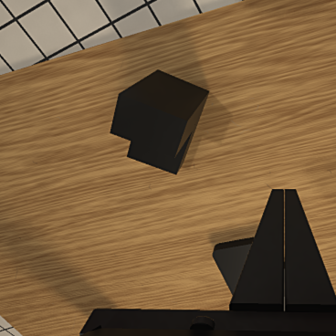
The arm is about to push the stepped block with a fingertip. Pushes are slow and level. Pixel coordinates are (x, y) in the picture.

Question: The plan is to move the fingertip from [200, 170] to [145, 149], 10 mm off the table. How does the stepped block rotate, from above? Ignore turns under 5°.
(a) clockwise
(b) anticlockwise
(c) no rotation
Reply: a
